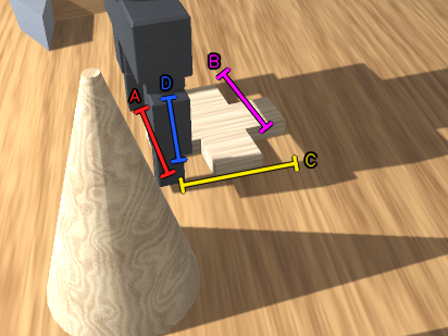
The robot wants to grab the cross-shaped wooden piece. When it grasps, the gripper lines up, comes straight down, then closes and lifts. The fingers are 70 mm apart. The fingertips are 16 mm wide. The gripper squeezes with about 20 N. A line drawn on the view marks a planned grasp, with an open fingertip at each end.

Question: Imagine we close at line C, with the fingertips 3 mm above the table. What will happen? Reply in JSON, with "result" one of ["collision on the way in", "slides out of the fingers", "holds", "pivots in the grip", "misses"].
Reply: {"result": "holds"}
